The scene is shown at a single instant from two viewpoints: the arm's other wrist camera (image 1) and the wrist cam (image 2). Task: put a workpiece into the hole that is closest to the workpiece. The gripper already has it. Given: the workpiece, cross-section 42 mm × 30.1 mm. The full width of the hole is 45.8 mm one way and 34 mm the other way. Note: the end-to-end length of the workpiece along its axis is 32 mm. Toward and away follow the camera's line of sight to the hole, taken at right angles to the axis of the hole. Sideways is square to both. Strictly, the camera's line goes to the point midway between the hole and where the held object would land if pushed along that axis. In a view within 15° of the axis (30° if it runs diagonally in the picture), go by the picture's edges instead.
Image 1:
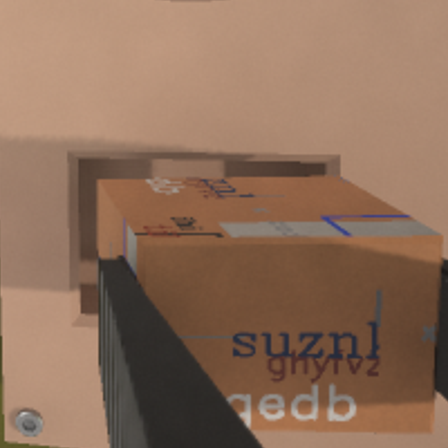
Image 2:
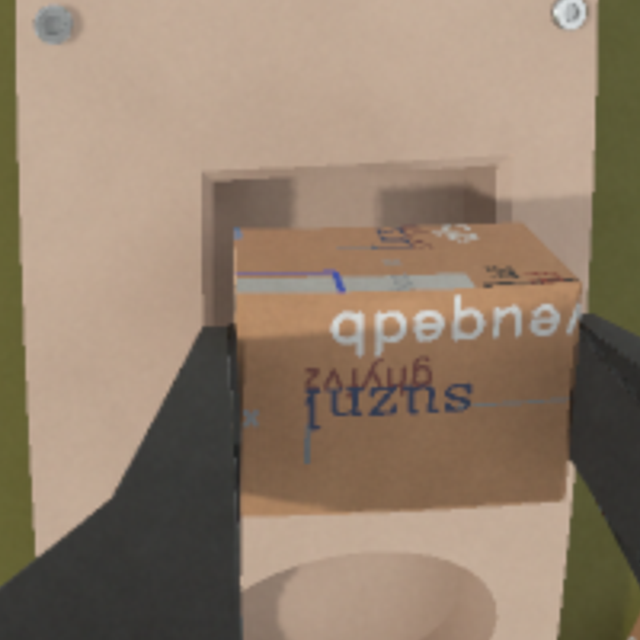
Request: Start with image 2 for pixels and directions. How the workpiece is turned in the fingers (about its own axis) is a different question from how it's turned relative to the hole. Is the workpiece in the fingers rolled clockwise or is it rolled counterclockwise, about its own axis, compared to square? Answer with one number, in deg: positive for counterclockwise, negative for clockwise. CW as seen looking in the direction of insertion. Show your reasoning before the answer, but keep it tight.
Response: Across its leading end, its midline runs from x=238, y=325 to x=510, y=318
Square in the fingers, that would run from x=238, y=325 to x=510, y=318
So it's rolled about 0°
Answer: 0

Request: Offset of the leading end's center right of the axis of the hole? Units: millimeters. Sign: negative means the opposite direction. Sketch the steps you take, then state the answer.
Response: Leading end at x=376, y=323, hole at x=361, y=281
Gap along the axis ≈ 12.5 mm
Pushed straight in, it lands at x=354, y=298
Its miss has a component of 6.8 px left
Scale that way ≈ 6.21 px/mm
Offset = 6.8 / 6.21 = 1.1 mm
Answer: -1.1

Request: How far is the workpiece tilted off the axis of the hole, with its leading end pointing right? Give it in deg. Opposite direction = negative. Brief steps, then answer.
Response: Leading end at x=376, y=323
30 mm back along its center line: x=407, y=401
If it were straight, that would be at x=444, y=397
The difference has a component of 36.8 px left
At about 7.7 px/mm, that's 36.8 / 7.7 = 4.8 mm
Its rear end leans asin(4.8 / 30) = 9° that way, so its leading end points right
Answer: +9

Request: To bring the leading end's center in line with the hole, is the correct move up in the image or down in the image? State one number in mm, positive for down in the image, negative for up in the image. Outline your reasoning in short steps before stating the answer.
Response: Leading end at x=376, y=323, hole at x=361, y=281
Gap along the axis ≈ 12.5 mm
Pushed straight in, it lands at x=354, y=298
Its miss has a component of 16.4 px down in the image
Scale that way ≈ 6.06 px/mm
Offset = 16.4 / 6.06 = 2.7 mm
Answer: -2.7
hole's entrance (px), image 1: x=198, y=245
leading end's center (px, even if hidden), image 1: x=214, y=255
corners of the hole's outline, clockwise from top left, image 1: x=77, y=160, x=328, y=165, x=324, y=334, x=80, y=317
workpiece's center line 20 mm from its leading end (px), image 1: x=255, y=302
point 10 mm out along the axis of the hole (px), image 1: x=205, y=264
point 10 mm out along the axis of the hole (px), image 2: x=379, y=300
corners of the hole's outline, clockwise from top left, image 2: x=214, y=183, x=501, y=167, x=493, y=367, x=215, y=393
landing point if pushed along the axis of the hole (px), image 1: x=204, y=232

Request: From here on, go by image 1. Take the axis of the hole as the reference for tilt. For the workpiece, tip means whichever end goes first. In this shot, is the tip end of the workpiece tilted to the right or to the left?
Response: It's tilted to the left.

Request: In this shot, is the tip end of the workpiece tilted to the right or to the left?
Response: It's tilted to the left.

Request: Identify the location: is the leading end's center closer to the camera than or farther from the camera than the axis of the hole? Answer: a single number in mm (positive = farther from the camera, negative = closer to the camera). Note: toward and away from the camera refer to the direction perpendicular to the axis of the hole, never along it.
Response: -2.1

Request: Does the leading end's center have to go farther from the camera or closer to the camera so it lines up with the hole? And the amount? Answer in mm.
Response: 2.1 mm farther
